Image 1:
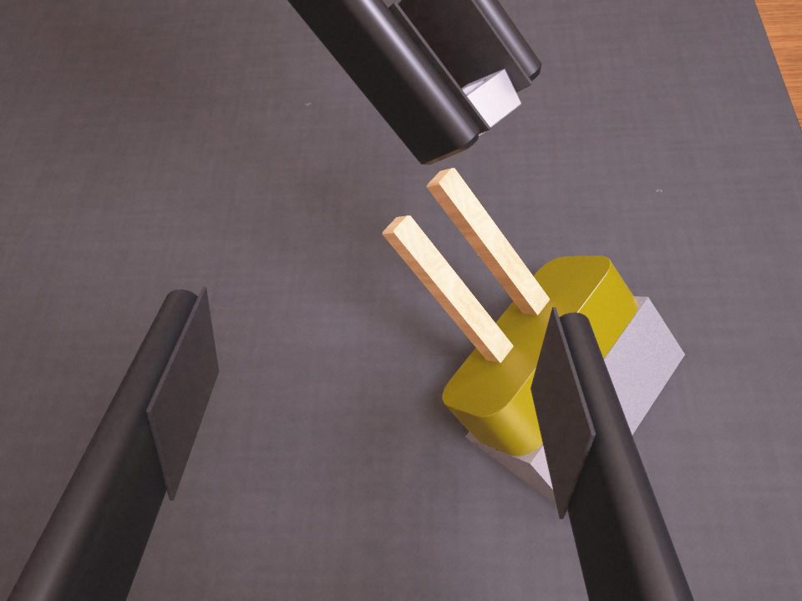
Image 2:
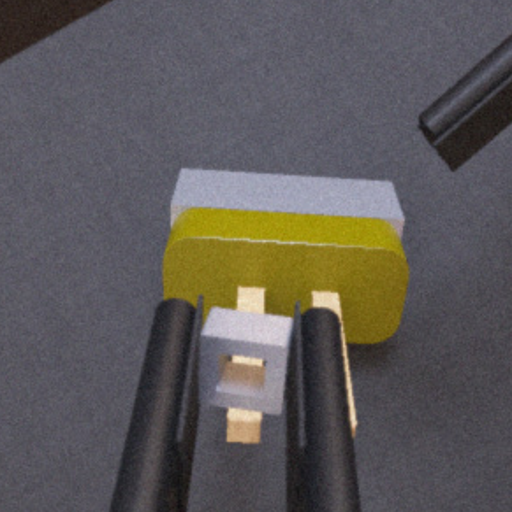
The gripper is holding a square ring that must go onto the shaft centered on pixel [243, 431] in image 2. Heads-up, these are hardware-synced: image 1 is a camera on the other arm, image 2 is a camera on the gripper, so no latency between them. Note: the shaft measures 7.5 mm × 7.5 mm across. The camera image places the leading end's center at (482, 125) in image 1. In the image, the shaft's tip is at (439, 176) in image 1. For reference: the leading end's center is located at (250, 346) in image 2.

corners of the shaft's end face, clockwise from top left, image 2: (230, 420), (258, 421), (257, 442), (229, 441)
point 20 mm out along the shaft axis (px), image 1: (400, 123)
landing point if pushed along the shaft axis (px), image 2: (252, 312)
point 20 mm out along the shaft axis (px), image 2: (240, 499)
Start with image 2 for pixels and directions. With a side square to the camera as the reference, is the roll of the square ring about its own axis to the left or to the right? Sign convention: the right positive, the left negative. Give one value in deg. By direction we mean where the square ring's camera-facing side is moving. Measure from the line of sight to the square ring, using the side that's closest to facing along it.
-11
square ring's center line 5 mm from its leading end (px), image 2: (245, 361)
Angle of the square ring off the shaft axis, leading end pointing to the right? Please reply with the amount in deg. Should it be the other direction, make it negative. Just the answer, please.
+8
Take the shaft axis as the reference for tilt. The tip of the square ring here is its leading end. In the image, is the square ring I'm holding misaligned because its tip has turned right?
Yes
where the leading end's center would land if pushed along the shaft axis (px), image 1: (507, 161)
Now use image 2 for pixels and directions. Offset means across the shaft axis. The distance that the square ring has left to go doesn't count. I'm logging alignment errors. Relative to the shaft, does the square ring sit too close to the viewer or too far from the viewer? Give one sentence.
It sits too close to the viewer.
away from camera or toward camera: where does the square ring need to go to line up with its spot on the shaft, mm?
away from camera, 32.7 mm
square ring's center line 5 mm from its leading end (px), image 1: (473, 107)
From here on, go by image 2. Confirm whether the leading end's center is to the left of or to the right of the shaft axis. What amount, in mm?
right, 0.4 mm
